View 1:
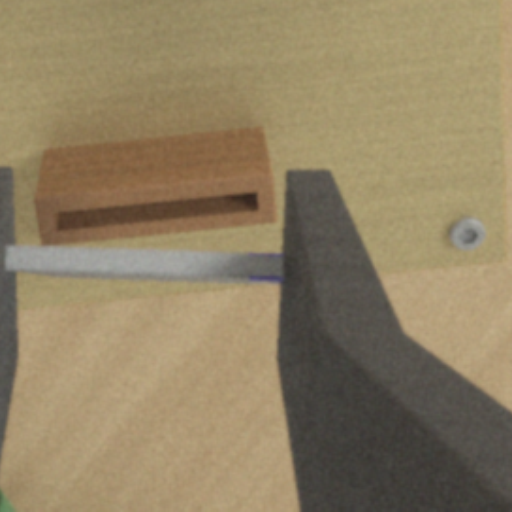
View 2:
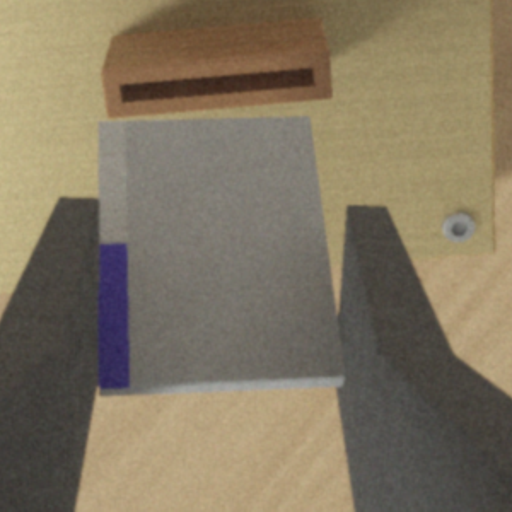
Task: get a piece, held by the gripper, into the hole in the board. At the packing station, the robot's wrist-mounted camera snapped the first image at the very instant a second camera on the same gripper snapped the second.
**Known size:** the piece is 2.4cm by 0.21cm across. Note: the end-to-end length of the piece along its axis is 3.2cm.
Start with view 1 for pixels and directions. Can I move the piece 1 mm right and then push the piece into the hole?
No. That move goes the wrong way. Swing the piece's tail end 4° right and 32° away from the camera, pivoting on its leading end. Twist it 7° counterclockwise, as seen from its tail end. Move the piece 1 mm left. Then push it straight in.
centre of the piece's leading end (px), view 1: [168, 271]
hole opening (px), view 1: [156, 211]
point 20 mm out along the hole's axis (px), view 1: [156, 301]
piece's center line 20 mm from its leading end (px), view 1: [154, 266]
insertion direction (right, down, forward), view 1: [0.00, -0.35, 0.94]
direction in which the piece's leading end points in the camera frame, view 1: [0.08, 0.19, 0.98]
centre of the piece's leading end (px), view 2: [204, 123]
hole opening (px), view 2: [217, 85]
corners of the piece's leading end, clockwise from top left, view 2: [98, 120], [309, 114], [307, 125], [98, 131]
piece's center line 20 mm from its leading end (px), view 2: [215, 278]
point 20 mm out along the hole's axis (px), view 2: [215, 148]
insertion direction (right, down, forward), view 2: [0.00, -0.35, 0.94]
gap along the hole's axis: 13 mm
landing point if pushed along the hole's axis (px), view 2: [206, 82]
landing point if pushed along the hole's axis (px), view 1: [167, 214]
